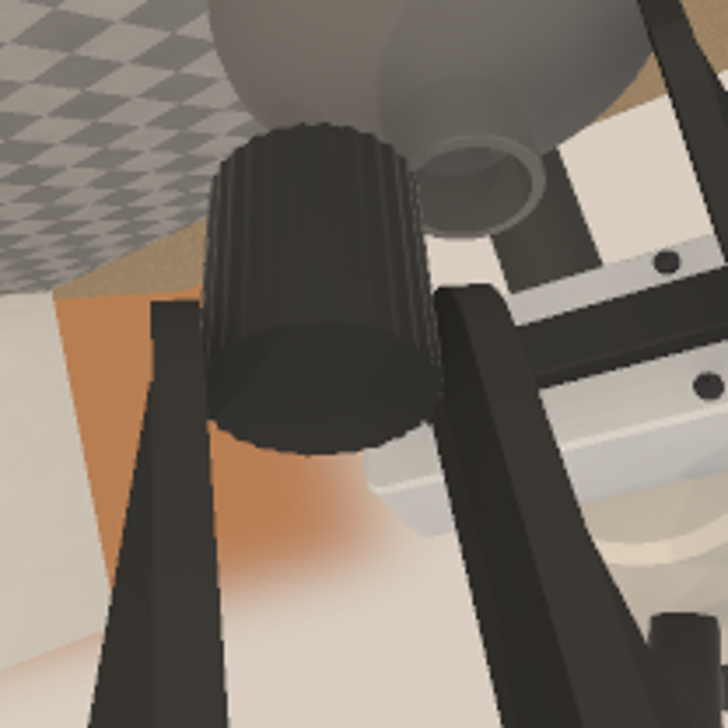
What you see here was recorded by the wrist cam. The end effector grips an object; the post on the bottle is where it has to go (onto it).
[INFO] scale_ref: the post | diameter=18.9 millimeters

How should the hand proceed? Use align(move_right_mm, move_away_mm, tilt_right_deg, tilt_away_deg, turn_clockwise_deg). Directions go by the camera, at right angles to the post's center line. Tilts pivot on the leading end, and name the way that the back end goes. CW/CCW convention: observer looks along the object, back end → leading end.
align(18.6, 7.0, 0, 0, 0)
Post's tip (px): (468, 192)
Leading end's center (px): (313, 200)
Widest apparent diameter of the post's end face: 155 px
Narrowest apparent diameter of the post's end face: 103 px
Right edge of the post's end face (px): (546, 183)
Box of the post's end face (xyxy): [392, 136, 545, 242]
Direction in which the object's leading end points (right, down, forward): [0.00, -0.74, 0.68]
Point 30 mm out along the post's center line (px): (505, 400)
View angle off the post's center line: 47 degrees
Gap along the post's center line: 0.5 cm
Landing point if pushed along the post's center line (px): (312, 169)
